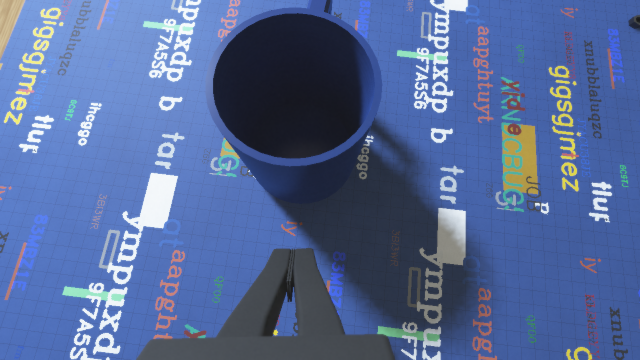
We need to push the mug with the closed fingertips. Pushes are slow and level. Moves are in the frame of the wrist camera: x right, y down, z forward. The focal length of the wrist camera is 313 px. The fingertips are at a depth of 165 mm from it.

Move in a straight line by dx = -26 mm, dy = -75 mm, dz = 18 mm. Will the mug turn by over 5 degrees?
Yes.

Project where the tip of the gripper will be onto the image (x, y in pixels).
(250, 122)

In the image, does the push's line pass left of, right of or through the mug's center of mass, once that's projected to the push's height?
Left of it
